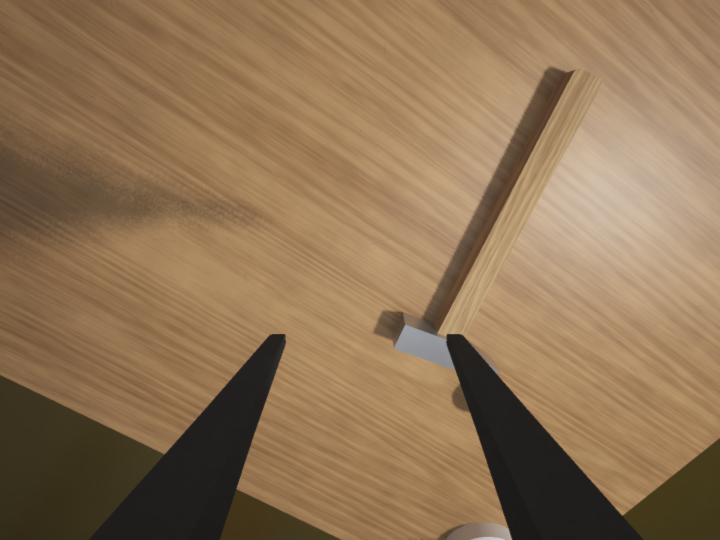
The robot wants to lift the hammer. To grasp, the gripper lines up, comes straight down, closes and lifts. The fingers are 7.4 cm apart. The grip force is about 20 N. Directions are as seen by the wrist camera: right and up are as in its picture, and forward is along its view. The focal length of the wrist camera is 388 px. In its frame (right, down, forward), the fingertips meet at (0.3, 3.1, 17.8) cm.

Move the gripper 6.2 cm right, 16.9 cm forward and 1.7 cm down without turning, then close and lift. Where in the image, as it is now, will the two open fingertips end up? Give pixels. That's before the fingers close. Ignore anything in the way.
(390, 323) and (473, 323)

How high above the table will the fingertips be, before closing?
0.7 cm

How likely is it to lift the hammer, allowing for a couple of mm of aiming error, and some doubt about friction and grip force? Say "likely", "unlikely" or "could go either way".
likely

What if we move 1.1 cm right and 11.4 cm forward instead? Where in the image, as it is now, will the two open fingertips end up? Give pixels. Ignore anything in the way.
(328, 311) and (427, 311)

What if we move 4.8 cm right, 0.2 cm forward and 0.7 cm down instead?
(389, 352) and (549, 353)

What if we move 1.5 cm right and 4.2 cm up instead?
(317, 247) and (478, 246)

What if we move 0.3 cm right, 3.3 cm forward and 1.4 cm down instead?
(301, 353) and (437, 353)
